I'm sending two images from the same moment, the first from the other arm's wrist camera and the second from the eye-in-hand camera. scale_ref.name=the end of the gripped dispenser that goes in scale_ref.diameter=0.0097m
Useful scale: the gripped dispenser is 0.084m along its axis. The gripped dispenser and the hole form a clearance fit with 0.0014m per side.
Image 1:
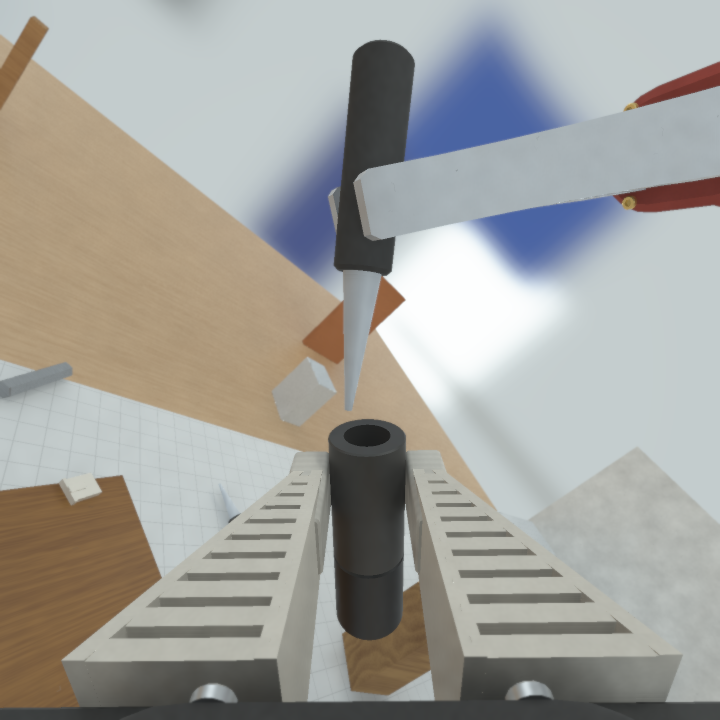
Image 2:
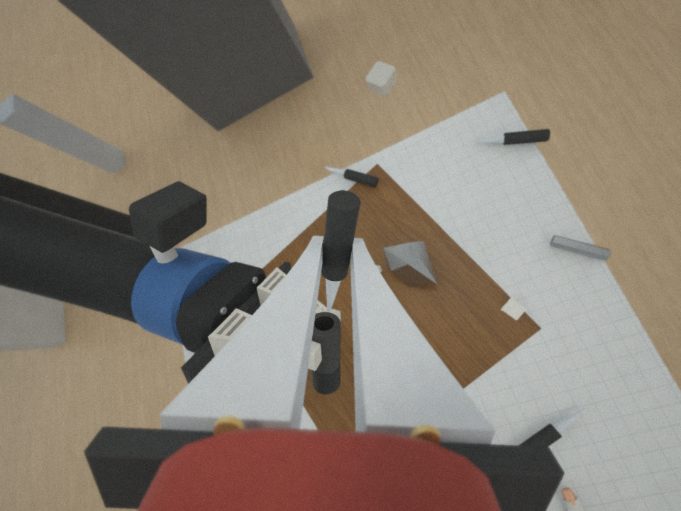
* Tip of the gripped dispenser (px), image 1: [348, 409]
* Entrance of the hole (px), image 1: [367, 435]
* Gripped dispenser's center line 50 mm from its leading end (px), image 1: [368, 211]
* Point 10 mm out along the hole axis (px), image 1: [366, 399]
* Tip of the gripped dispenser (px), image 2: [328, 310]
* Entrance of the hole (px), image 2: [324, 323]
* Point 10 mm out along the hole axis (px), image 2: [323, 311]
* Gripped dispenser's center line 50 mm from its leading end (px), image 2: [336, 253]
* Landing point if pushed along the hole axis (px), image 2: [329, 318]
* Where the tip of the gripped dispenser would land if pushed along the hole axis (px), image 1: [349, 433]
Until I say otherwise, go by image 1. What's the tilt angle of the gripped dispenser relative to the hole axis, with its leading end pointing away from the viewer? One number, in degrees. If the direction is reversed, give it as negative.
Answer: -9
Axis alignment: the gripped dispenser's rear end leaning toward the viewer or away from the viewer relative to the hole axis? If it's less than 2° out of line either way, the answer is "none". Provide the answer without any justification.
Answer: Away
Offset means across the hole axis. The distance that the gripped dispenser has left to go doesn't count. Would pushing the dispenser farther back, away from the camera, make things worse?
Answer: Yes
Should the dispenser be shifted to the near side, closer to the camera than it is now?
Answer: Yes
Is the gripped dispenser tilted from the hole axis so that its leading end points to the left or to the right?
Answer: Left
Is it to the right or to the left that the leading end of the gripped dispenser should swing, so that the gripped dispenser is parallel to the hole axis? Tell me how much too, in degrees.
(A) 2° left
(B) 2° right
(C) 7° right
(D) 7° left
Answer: C
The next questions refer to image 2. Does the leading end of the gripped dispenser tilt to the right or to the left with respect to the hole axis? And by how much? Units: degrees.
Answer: Left, 5°
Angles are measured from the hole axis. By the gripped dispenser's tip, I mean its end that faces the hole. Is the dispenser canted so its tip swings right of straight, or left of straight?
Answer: Left
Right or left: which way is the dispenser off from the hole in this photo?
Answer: It's off to the right.
